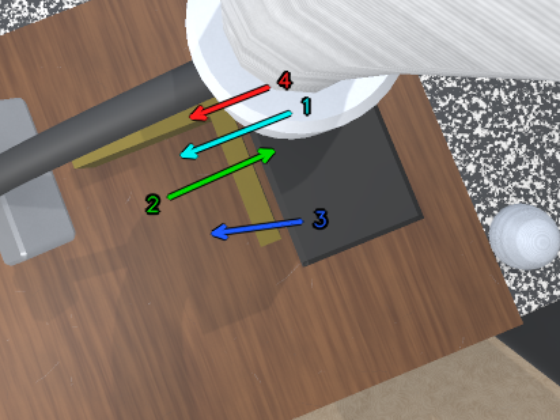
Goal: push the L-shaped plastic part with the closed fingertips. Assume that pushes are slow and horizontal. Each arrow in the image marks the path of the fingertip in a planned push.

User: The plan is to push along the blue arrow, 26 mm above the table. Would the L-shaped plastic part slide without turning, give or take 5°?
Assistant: No

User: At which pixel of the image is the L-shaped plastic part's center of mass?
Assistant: (196, 150)

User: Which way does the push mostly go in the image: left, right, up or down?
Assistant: left
